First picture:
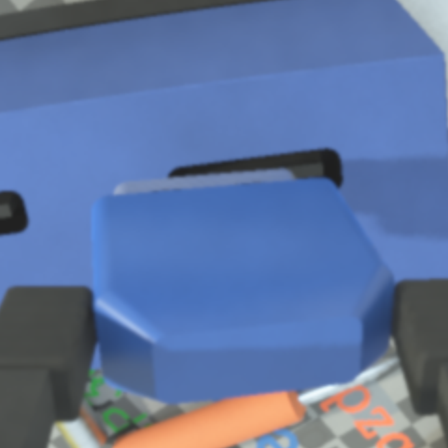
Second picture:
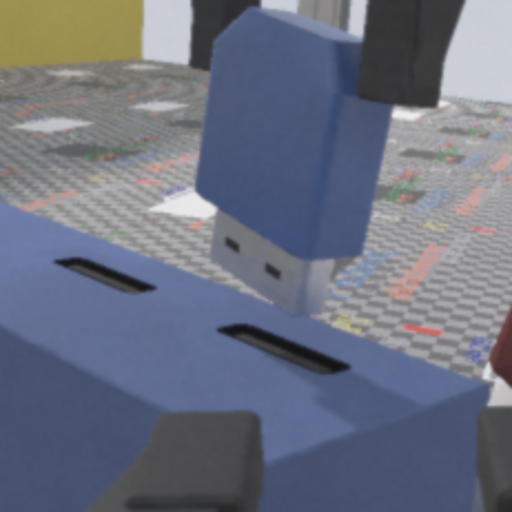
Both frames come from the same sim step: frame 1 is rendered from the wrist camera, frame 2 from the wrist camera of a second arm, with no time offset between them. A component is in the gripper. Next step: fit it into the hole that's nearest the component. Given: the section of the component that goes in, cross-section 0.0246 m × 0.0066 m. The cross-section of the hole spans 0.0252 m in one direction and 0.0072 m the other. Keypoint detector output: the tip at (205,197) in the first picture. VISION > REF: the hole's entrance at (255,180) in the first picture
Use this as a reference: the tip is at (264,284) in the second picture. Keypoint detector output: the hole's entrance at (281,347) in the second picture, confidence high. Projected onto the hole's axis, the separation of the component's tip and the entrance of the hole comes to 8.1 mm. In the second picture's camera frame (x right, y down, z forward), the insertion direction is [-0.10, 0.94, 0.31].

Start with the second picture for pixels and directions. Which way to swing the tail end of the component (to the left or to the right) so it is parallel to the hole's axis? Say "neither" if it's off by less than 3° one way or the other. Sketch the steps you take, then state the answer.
Tip at (264,284)
30 mm back along its center line: (297,94)
If it were straight, that would be at (278,88)
The difference has a component of 19.6 px to the right
At about 6.88 px/mm, that's 19.6 / 6.88 = 2.8 mm
Its tail end leans asin(2.8 / 30) = 5° that way, so its tip points to the left
So: left
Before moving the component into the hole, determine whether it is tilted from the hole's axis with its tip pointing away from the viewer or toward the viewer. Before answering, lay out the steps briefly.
If it were straight, the component would be seen about 74° from end-on
It's seen about 68° from end-on
Its tail end leans 74 - 68 = 6° toward the viewer, so its tip points away from the viewer
So: away
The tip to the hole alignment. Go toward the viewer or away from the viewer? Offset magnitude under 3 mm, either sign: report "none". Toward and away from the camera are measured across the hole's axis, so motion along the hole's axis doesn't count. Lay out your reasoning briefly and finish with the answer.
The second picture: tip at (264,284), hole at (281,347)
The first picture: tip at (205,197), hole at (255,180)
Let g be the gap along the axis, d the offset away from the second picture's camera, and s the offset to the right in the second picture
s ≈ -3.4 mm
In the second picture it looks 9.7 mm out along the axis: 0.94 g + 0.33 d = 9.7
In the first picture it looks 1.7 mm out along the axis: 0.39 g - 0.62 d - 0.68 s = 1.7
Solving: g = 8.2 mm, d = 6.1 mm
So: toward
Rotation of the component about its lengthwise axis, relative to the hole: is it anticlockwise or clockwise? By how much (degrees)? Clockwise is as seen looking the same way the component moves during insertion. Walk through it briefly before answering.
Across its tip, its midline runs from (247,286) to (281,282)
Matched to the hole, that would run from (248,287) to (279,281)
So it's rolled about 6° clockwise
So: clockwise, 6°
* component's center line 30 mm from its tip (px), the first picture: (242,309)
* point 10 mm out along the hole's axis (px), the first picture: (258,209)
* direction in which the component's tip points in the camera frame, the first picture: [-0.16, -0.42, 0.89]
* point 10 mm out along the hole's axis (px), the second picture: (286,285)
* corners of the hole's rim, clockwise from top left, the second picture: (210,329), (244,321), (358,367), (324,377)
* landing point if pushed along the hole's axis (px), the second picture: (260,333)
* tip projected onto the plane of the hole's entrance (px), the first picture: (206,173)
